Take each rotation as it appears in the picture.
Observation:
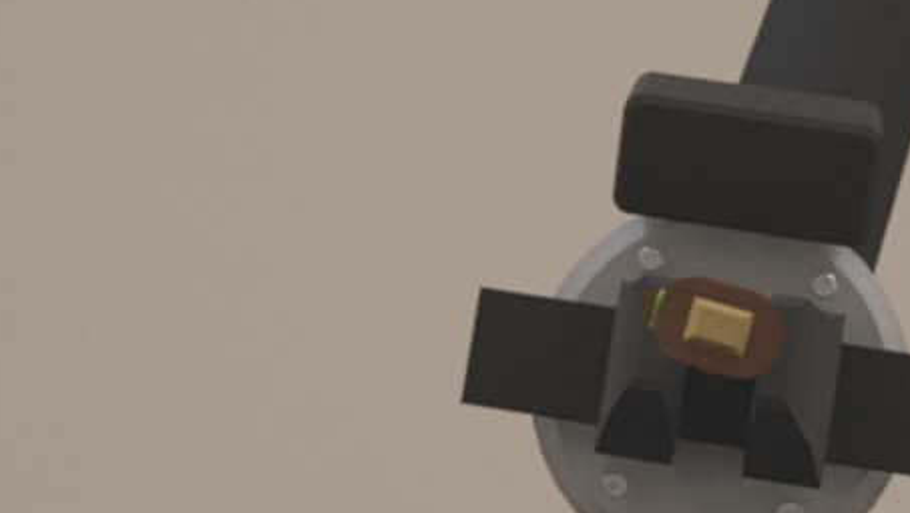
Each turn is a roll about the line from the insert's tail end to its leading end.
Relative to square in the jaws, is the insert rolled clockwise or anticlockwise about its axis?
Clockwise
